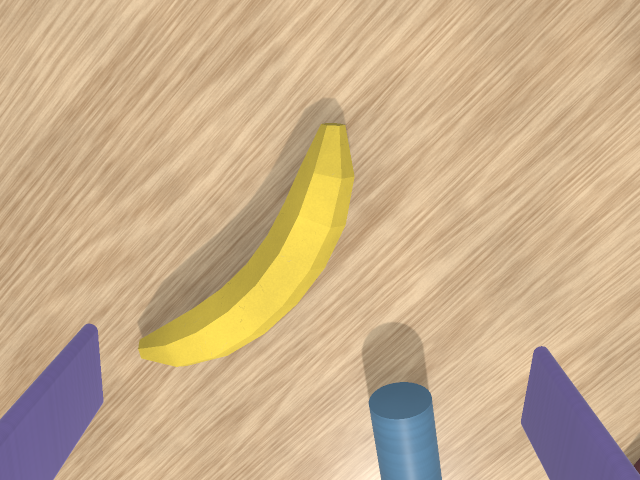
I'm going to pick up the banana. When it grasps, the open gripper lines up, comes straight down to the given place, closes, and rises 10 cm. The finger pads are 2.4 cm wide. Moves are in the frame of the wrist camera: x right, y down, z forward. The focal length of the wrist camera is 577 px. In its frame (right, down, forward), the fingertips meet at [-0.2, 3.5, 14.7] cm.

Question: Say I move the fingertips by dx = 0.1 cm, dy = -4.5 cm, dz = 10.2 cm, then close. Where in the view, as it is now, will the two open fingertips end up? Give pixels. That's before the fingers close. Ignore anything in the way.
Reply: [193, 209] and [445, 222]

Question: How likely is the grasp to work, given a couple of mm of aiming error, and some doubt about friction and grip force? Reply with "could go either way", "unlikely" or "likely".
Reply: unlikely

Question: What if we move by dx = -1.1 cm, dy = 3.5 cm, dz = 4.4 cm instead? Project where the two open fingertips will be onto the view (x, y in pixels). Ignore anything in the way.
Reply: [117, 442] and [445, 458]

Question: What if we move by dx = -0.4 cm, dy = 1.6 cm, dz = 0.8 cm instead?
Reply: [98, 418] and [502, 438]

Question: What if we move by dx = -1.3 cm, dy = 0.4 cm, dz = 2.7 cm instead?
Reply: [91, 358] and [451, 376]

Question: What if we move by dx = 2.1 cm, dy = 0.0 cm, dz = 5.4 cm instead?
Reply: [218, 332] and [530, 348]

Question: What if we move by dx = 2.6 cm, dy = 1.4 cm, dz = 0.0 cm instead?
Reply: [201, 420] and [627, 442]
